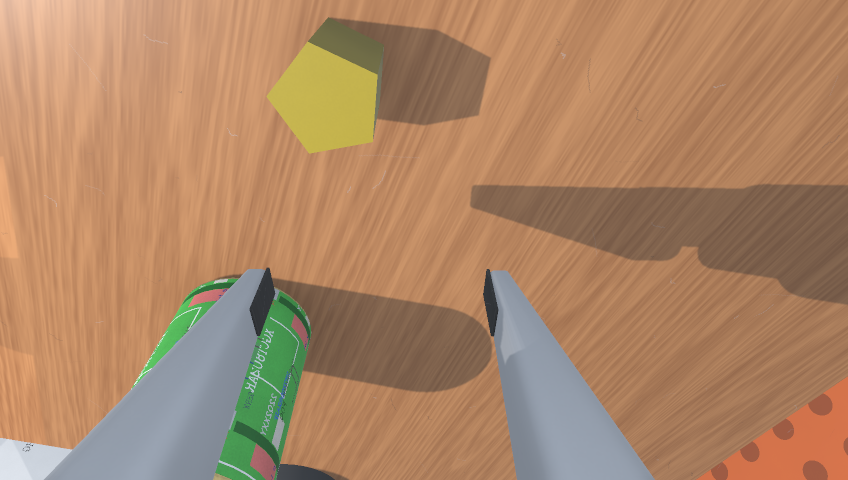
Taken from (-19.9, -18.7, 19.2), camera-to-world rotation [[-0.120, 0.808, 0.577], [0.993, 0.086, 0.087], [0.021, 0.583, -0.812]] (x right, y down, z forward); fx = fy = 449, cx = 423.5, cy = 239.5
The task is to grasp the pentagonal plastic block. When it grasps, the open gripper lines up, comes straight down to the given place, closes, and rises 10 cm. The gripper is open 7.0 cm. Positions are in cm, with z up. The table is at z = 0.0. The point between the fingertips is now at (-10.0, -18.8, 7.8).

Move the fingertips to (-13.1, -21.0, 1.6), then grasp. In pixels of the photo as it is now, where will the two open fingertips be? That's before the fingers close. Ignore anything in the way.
(251, 114) and (427, 117)

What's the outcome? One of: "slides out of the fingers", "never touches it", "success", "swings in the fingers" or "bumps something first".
success
